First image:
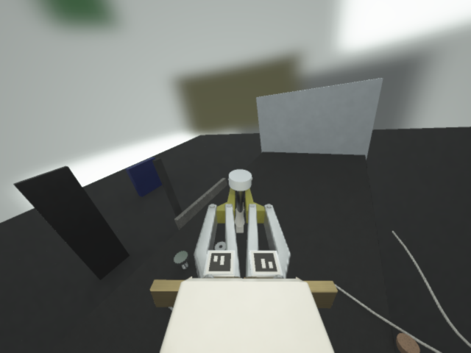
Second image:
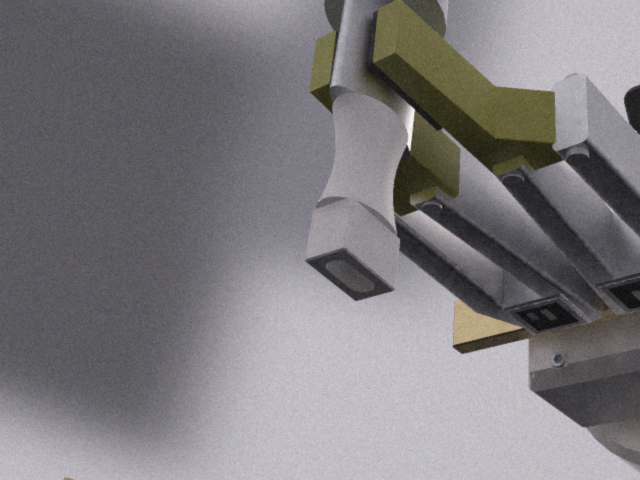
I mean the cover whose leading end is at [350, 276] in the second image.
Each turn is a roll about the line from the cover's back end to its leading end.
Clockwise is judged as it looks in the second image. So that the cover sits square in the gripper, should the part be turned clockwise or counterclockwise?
Counterclockwise
